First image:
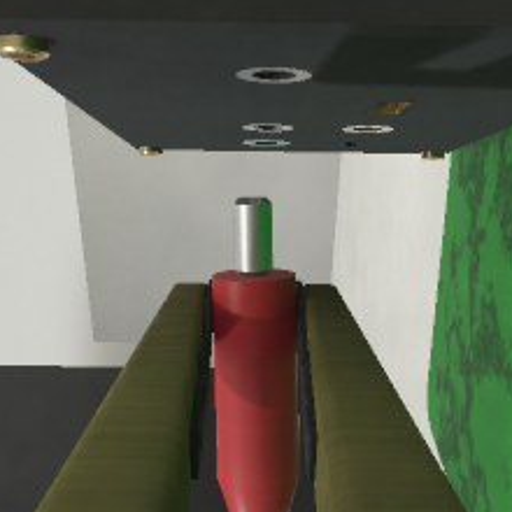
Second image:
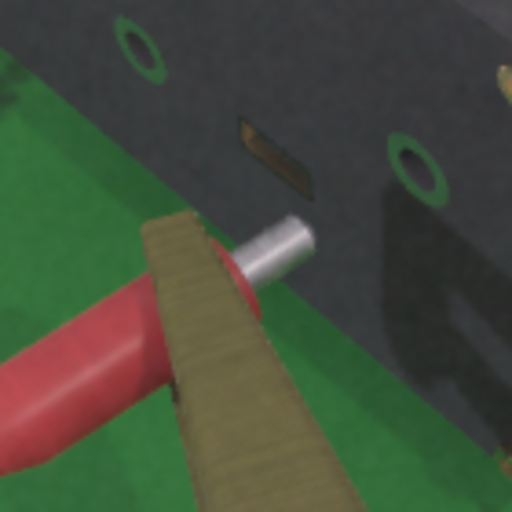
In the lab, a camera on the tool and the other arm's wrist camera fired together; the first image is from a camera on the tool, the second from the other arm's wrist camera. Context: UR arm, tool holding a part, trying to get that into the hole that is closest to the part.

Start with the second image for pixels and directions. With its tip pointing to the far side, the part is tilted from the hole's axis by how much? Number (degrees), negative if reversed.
-5

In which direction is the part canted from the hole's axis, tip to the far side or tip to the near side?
near side

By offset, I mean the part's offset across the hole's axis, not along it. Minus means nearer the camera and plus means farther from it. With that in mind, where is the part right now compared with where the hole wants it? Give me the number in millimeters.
-1.9 mm

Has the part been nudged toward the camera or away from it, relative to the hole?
Toward it
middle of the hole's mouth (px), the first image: x=273, y=75
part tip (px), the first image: x=252, y=197
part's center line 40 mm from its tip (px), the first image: x=258, y=471
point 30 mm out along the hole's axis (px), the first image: x=270, y=289
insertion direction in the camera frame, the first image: [0.01, -1.00, 0.00]
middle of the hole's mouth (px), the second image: x=417, y=170
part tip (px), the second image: x=307, y=231
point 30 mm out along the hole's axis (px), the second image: x=230, y=312
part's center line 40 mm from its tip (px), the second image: x=20, y=416
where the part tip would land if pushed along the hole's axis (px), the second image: x=412, y=151
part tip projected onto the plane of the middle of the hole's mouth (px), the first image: x=253, y=75
